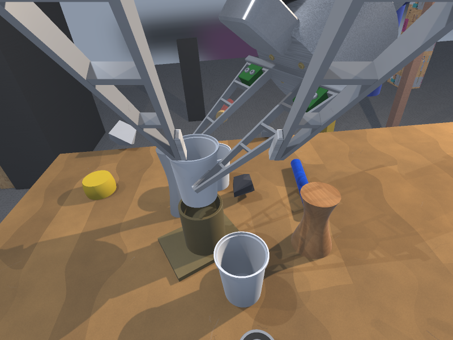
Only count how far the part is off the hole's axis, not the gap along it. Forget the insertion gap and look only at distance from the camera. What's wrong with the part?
Too close to the camera.
